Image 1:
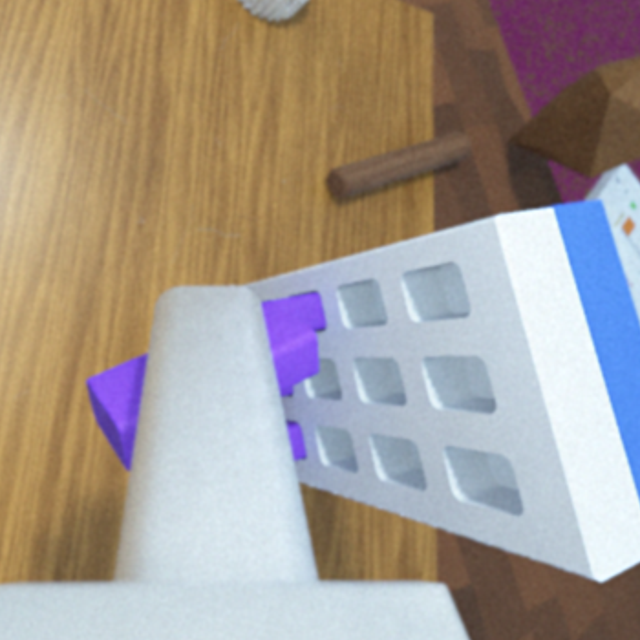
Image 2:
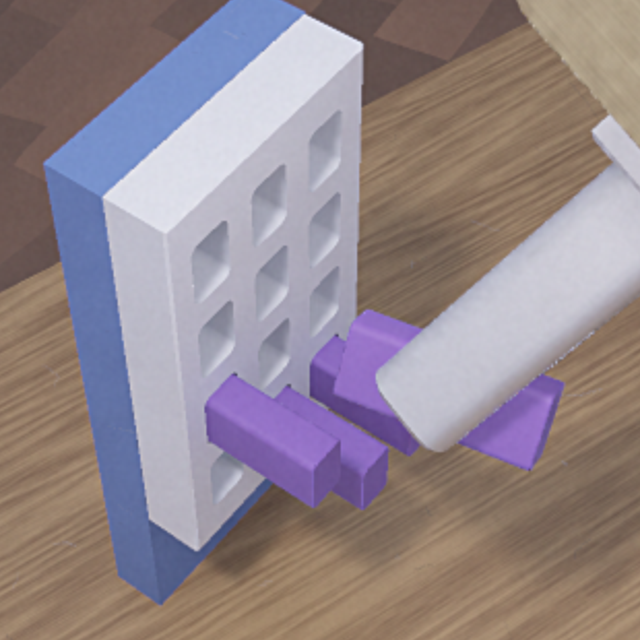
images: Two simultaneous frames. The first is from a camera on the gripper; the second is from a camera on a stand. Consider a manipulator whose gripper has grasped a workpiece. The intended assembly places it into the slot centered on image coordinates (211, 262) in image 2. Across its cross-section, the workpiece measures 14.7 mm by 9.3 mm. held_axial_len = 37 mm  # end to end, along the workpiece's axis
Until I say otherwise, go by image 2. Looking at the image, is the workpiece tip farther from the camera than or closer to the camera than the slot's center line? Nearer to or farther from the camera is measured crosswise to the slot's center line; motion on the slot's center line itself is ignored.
Farther

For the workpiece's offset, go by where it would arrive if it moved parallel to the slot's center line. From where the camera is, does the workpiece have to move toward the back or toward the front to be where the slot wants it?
front

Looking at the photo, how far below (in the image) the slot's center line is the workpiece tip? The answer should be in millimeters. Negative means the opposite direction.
1

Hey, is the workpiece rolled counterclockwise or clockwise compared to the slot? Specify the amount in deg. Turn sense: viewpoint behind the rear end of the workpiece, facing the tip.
30.7° clockwise

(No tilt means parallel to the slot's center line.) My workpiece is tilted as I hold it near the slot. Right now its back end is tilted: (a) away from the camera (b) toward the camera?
a

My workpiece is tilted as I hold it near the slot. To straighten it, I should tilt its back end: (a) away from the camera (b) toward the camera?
b

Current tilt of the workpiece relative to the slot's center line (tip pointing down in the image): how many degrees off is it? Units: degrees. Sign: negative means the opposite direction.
9.3

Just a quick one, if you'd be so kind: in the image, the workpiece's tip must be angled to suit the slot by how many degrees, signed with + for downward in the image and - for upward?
-9.3°
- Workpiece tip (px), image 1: (292, 335)
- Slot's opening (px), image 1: (433, 293)
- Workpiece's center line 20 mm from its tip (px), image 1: (197, 380)
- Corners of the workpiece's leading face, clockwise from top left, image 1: (266, 297), (318, 331), (320, 376), (270, 338)
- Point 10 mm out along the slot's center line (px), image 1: (393, 301)
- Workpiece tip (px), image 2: (349, 351)
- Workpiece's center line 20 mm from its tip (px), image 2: (456, 392)
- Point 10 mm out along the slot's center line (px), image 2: (255, 288)
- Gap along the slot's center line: 29 mm
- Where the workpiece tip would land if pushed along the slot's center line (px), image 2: (221, 276)
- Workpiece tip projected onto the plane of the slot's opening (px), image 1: (413, 309)
